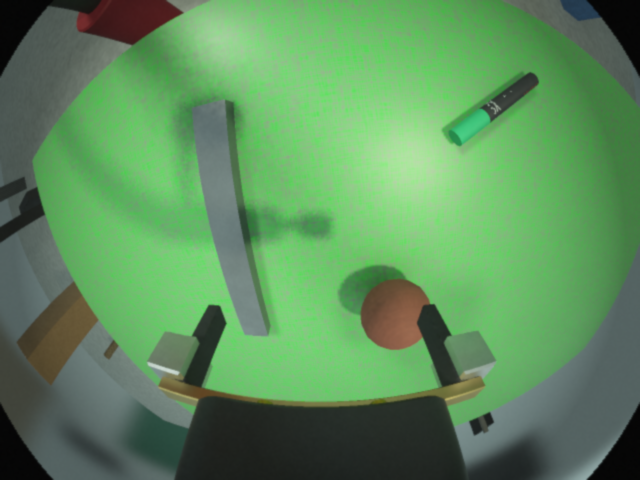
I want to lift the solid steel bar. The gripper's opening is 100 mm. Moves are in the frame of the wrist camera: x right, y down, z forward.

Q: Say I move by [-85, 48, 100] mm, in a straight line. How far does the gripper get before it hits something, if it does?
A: All the way

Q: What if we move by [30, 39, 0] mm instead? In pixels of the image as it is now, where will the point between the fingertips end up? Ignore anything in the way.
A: [375, 379]

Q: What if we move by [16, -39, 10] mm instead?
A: [353, 237]

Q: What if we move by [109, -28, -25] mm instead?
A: [531, 259]

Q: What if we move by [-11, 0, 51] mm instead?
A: [305, 293]

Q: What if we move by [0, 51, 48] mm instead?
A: [321, 358]

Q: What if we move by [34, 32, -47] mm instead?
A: [414, 430]

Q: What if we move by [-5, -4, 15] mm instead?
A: [311, 302]

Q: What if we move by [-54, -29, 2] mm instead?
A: [215, 256]
